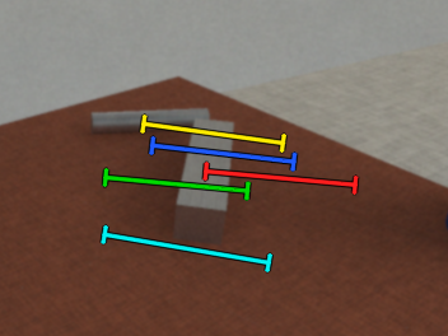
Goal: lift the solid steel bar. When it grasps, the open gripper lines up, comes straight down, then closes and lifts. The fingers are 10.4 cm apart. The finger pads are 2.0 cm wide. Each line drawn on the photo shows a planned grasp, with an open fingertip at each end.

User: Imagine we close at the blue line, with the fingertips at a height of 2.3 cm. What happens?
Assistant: It's held firmly, and lifts cleanly.
